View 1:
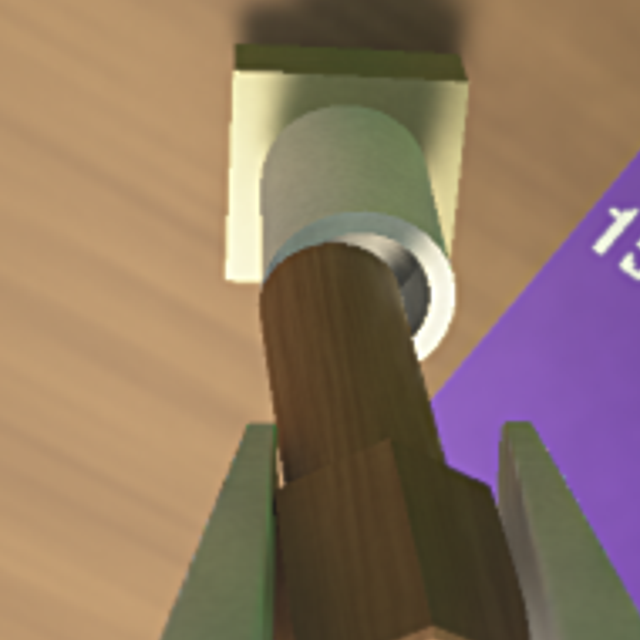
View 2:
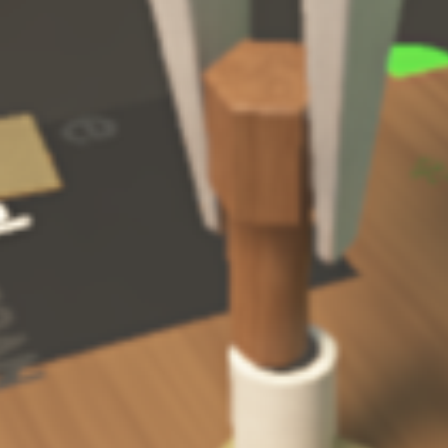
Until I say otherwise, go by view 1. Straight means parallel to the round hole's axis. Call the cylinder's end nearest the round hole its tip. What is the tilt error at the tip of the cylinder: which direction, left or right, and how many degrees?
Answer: Left, 3.9°

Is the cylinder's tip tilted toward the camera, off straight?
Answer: Yes.

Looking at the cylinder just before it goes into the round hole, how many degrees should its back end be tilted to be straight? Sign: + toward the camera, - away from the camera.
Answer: +6.1°

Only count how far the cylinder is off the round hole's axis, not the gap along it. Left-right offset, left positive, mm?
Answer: 2 mm

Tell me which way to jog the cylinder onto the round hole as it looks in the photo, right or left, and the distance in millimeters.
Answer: Right, 2 millimeters

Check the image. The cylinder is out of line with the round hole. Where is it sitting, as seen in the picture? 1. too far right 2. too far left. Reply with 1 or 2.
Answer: 2
